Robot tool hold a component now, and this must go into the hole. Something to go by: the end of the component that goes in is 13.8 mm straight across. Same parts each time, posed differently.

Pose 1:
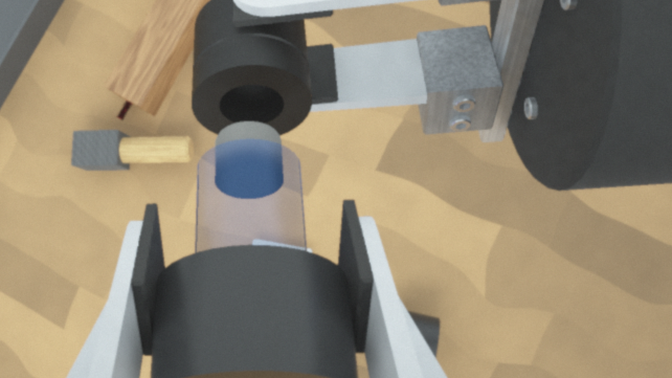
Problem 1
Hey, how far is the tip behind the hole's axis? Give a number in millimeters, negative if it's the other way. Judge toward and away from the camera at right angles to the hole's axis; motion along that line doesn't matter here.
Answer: -1.4
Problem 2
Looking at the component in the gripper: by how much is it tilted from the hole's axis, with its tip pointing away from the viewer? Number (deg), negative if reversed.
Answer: 0.0
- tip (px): x=248, y=140

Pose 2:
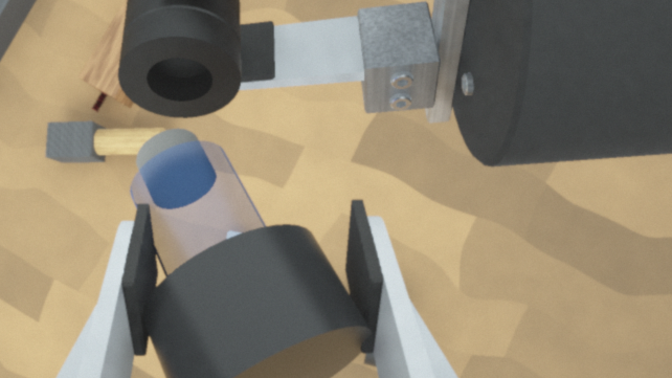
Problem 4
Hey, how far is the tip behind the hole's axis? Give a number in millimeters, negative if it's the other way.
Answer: +5.1
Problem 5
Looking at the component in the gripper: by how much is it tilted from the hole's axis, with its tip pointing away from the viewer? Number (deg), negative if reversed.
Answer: +4.3
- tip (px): x=166, y=150

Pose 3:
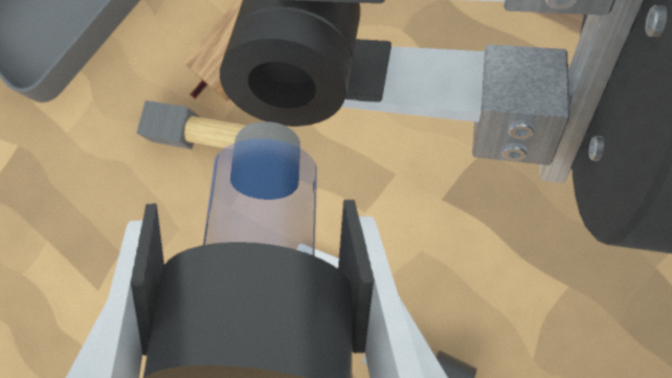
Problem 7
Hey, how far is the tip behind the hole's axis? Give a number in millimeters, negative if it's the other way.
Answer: +8.1
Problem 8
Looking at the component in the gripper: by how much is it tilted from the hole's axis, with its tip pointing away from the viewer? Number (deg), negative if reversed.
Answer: +1.2
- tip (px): x=267, y=141

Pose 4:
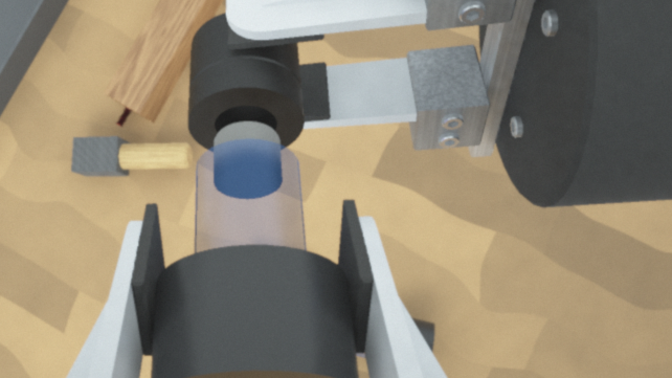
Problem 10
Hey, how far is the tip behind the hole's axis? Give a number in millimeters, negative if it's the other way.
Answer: -7.5
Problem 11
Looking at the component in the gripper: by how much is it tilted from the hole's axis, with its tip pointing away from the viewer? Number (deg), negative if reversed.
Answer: +0.1
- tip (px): x=246, y=140

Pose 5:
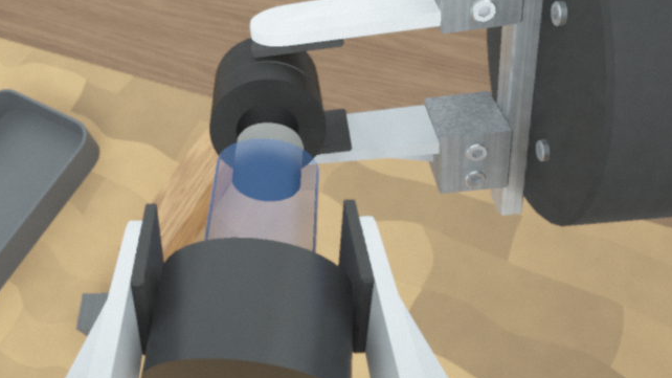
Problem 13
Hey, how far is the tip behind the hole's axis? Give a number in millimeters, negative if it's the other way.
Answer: -3.7
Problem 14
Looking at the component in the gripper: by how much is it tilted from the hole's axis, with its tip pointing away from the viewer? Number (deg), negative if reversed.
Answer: -18.9
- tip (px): x=270, y=143

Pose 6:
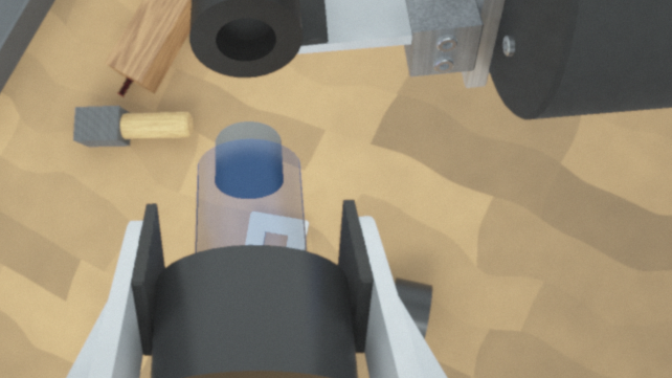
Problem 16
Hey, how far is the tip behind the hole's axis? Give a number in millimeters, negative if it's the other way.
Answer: 0.0
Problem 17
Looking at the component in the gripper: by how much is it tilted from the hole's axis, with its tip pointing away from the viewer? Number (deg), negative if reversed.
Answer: 0.0
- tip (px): x=248, y=140

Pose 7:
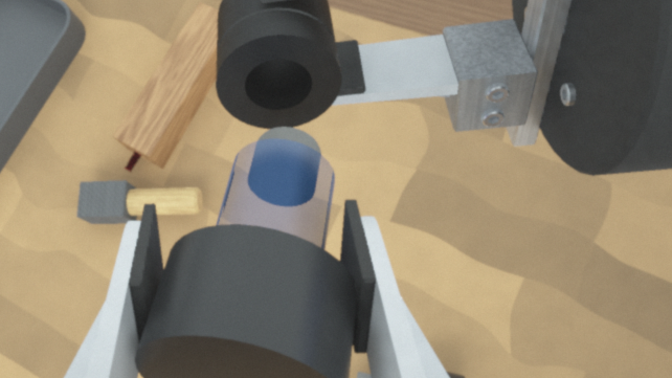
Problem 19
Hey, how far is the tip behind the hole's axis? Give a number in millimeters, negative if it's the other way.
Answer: +9.3
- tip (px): x=288, y=148

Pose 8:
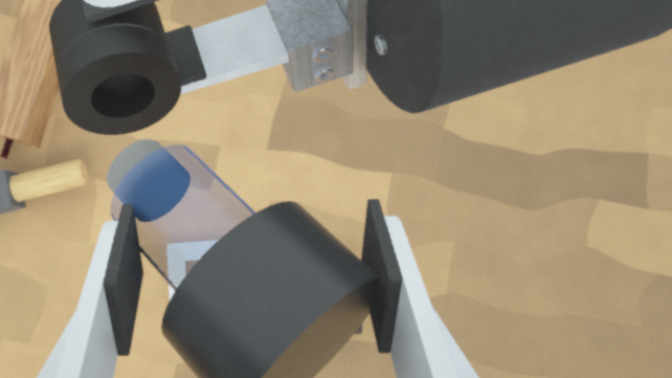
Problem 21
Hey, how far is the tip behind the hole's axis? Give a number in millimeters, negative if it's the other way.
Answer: +0.9
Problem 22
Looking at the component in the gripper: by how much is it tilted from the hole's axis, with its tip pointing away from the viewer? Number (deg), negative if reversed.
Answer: +1.2
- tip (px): x=133, y=164
